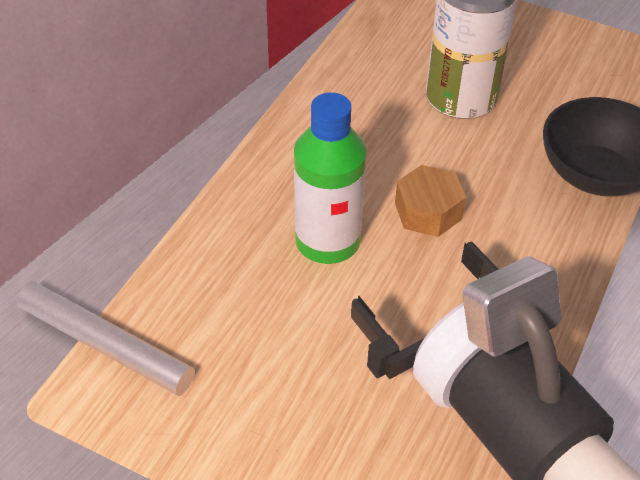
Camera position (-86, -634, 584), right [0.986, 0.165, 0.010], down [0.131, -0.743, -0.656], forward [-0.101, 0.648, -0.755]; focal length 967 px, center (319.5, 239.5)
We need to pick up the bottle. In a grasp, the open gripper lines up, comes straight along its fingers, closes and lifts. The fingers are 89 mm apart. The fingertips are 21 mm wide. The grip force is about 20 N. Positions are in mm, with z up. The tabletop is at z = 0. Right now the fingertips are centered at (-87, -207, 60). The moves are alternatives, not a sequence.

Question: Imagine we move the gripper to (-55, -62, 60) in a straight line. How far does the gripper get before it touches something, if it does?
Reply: All the way

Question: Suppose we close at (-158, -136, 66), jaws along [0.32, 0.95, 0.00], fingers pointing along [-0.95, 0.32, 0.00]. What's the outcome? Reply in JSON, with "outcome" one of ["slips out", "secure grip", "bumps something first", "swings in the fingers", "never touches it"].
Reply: {"outcome": "secure grip"}

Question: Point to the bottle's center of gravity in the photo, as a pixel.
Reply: (329, 187)
